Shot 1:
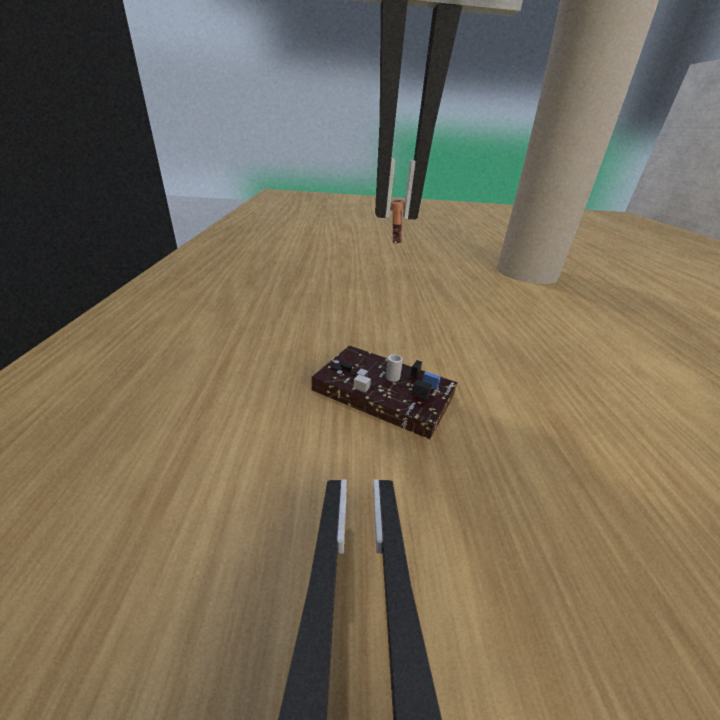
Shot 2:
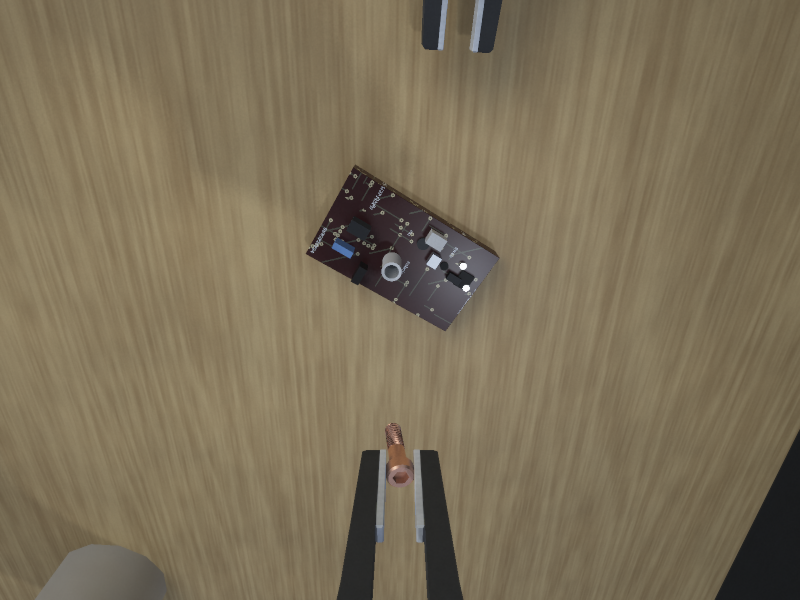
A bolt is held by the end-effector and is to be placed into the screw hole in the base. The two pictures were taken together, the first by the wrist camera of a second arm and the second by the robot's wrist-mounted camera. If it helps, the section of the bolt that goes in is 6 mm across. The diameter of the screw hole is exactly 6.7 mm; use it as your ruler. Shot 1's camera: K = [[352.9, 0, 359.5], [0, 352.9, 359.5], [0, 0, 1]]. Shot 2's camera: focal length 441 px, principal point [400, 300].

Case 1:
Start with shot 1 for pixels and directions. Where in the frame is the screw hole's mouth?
[395, 358]
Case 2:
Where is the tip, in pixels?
[397, 242]
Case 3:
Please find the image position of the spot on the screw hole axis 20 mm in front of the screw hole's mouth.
[399, 330]
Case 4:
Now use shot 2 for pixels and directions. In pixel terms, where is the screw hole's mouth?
[391, 271]
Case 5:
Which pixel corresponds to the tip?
[392, 429]
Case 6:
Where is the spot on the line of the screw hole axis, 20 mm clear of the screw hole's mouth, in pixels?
[390, 288]
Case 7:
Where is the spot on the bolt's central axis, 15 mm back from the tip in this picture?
[397, 457]
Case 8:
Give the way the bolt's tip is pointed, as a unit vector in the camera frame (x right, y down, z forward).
[-0.12, -0.37, 0.92]
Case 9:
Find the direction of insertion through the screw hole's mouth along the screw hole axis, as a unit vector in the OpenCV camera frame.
[0.00, -0.41, 0.91]
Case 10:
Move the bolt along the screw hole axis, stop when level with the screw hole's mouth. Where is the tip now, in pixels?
[394, 345]
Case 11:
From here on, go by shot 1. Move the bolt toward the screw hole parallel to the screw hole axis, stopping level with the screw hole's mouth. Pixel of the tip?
[387, 328]
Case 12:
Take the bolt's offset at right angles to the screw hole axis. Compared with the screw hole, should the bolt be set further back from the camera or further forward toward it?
Further forward
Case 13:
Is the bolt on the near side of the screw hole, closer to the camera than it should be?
No
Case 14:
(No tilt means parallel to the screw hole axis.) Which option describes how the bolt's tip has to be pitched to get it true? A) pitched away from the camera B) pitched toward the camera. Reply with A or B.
B
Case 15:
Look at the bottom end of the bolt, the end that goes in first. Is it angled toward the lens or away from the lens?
away
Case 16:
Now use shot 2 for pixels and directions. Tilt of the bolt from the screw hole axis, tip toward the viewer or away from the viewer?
Away
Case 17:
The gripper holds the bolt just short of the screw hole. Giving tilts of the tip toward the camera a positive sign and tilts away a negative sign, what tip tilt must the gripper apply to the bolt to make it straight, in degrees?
+2°
